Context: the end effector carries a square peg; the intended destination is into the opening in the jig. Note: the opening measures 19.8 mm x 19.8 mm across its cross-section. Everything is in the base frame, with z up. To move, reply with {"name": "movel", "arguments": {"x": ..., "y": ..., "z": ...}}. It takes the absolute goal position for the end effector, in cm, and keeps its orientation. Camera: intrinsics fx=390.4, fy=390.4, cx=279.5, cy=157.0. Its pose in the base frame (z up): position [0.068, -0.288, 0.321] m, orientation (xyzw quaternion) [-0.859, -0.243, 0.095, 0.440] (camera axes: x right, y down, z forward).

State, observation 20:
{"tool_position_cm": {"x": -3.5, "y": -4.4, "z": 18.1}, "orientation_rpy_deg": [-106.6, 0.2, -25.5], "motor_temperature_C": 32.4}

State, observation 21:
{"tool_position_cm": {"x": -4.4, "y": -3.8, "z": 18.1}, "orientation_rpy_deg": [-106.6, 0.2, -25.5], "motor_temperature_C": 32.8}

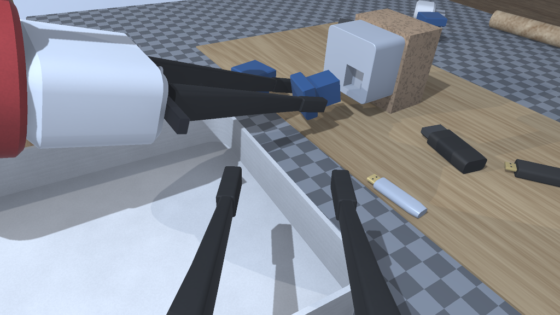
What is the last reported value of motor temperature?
32.8 C

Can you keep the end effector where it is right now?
{"name": "movel", "arguments": {"x": -4.4, "y": -3.8, "z": 18.1}}

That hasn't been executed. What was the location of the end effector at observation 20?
{"x": -3.5, "y": -4.4, "z": 18.1}
